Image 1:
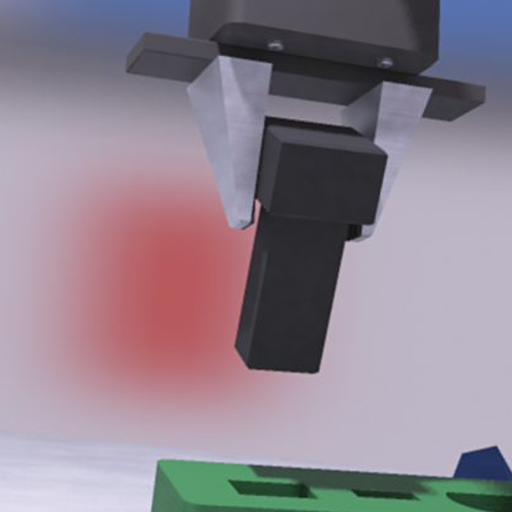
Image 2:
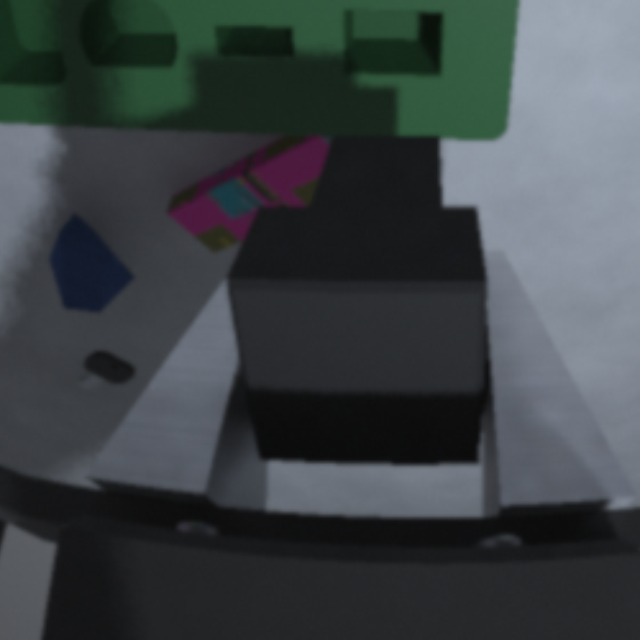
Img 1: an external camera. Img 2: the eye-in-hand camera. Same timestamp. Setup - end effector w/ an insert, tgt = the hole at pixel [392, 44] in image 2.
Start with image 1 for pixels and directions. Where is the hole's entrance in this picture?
(273, 488)

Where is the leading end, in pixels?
(275, 363)

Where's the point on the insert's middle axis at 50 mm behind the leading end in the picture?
(305, 206)

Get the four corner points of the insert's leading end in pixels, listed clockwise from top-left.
(238, 352), (301, 356), (313, 374), (248, 369)

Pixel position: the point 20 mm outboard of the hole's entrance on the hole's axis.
(282, 421)

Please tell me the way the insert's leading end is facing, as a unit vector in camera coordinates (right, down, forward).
[-0.19, 0.96, 0.23]

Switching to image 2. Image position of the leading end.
(387, 168)

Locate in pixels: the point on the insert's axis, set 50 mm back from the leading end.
(371, 294)

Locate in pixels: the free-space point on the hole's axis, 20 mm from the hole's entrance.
(388, 81)

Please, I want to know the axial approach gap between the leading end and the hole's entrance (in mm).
35.1 mm

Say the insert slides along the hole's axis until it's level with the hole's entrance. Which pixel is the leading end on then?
(394, 90)

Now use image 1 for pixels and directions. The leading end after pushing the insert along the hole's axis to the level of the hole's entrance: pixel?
(260, 476)

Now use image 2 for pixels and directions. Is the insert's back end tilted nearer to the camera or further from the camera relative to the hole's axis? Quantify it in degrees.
nearer, 11.7°

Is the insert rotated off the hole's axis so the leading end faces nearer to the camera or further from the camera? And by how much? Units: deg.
further, 11.7°

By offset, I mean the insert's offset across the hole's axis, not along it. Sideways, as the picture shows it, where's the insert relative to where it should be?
Too far right

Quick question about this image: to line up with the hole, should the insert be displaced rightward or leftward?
It should be displaced leftward.

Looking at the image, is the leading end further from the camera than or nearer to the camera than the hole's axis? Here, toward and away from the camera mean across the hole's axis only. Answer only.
further

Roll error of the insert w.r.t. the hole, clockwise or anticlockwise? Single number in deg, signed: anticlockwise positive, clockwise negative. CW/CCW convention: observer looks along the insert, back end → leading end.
1.9

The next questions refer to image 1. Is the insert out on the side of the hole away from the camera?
Yes
